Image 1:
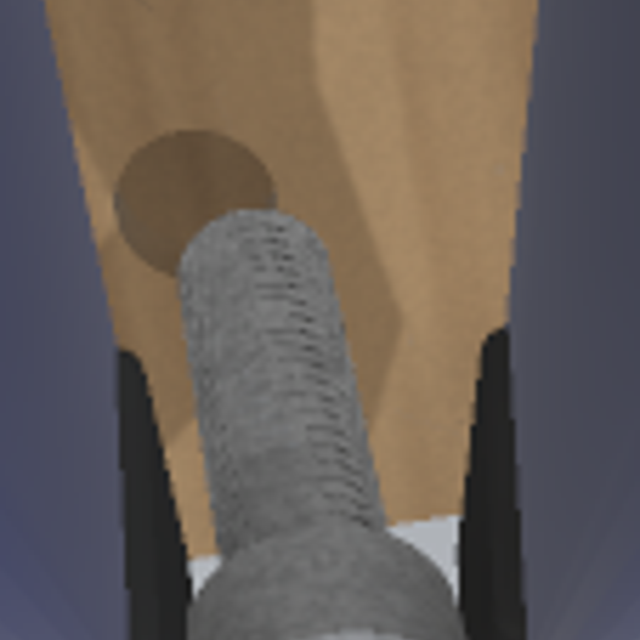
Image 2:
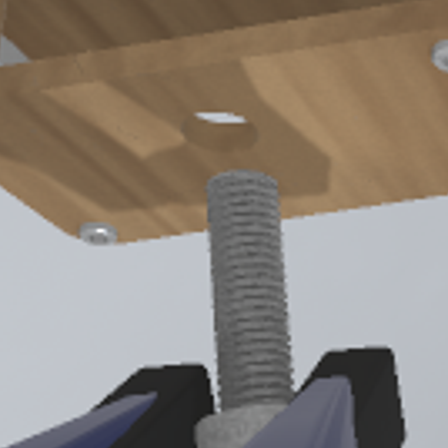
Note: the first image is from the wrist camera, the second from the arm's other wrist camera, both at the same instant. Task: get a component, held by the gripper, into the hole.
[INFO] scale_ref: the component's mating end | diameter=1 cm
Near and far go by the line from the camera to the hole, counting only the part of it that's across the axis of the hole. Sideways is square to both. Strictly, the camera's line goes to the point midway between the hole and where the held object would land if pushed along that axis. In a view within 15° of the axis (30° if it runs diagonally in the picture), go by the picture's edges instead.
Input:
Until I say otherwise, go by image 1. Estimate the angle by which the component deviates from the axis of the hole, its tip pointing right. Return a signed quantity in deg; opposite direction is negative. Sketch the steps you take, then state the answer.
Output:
Tip at (252,273)
30 mm back along its center line: (308,568)
If it were straight, that would be at (260,544)
The difference has a component of 48.1 px right
At about 17.79 px/mm, that's 48.1 / 17.79 = 2.7 mm
Its tail end leans asin(2.7 / 30) = 5° that way, so its tip points left
Answer: -5
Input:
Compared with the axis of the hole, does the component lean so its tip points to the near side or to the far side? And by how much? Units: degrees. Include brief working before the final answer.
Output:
If it were straight, the component would be seen about 29° from end-on
It's seen about 33° from end-on
Its tail end leans 33 - 29 = 4° to the far side, so its tip points to the near side
Answer: 4° to the near side
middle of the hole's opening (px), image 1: (196,206)
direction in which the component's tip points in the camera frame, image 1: [-0.13, -0.74, 0.66]
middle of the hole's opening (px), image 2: (220,132)
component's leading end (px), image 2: (242,184)
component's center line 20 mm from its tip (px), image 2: (251,312)
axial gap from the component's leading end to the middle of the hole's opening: 9.3 mm
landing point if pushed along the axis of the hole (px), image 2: (245,130)
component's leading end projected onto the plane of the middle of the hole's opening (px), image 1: (250,202)
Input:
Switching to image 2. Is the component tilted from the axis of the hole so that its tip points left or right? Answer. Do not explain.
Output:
left
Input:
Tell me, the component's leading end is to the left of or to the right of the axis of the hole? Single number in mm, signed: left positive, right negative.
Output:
-3.4
